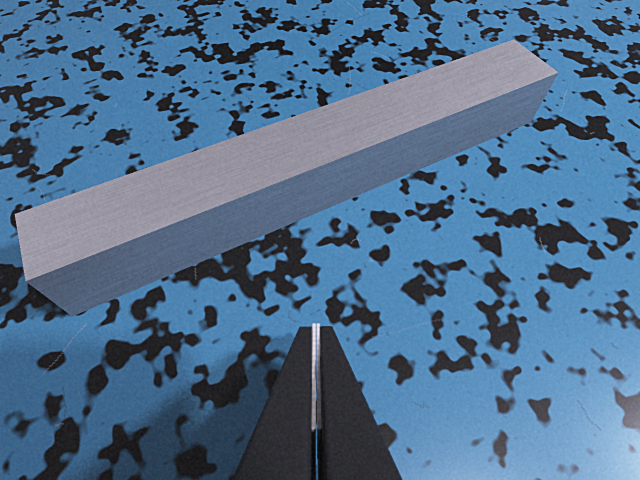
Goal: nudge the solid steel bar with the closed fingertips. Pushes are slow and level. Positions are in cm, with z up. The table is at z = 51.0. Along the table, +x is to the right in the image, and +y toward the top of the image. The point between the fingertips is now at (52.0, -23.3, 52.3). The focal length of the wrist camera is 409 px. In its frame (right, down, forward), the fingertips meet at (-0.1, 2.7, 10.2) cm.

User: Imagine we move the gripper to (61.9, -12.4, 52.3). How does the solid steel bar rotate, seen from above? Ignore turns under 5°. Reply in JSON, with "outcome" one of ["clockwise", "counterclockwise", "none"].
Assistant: {"outcome": "none"}
